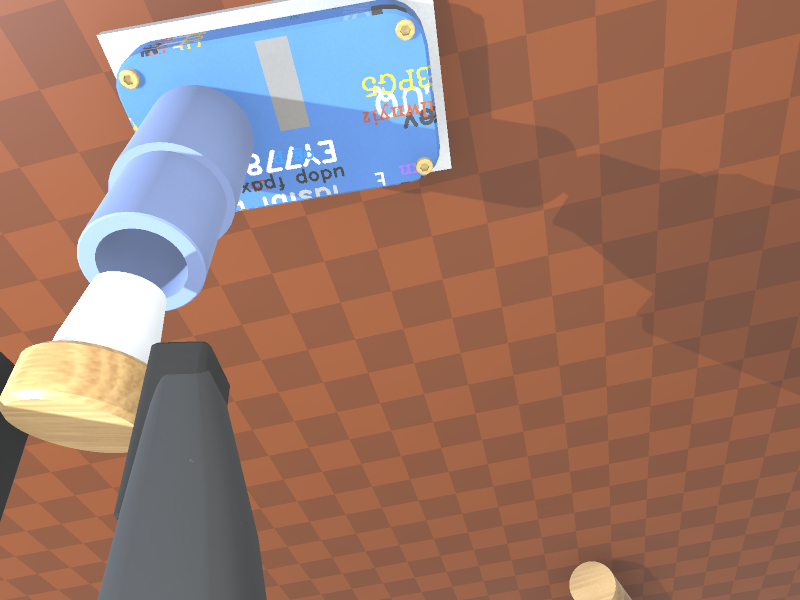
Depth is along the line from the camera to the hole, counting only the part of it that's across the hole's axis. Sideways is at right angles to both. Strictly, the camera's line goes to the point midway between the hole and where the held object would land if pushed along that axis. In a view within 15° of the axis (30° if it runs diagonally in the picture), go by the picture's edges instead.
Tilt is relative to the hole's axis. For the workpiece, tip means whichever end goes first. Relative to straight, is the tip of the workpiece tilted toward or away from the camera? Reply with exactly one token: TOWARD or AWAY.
TOWARD
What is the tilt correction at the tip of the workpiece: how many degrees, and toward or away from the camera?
18° away from the camera
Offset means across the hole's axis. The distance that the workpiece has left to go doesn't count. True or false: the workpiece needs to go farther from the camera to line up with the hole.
True
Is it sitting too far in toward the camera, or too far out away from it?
Too far in toward the camera
